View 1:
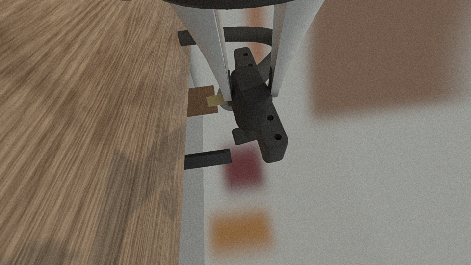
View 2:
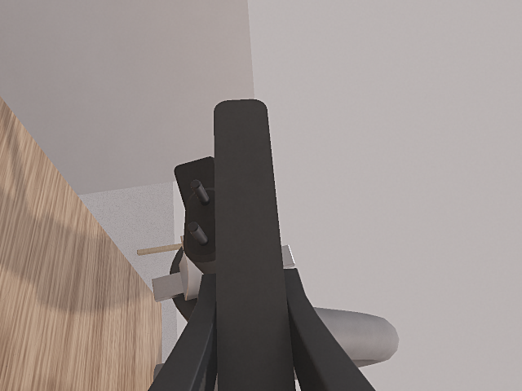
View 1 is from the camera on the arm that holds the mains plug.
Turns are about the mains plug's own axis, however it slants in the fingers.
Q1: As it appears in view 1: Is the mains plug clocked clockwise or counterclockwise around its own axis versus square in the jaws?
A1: Counterclockwise
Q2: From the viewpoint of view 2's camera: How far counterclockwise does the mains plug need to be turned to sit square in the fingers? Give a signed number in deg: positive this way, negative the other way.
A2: 13.6
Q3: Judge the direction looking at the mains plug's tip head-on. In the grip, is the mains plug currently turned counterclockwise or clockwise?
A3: Clockwise
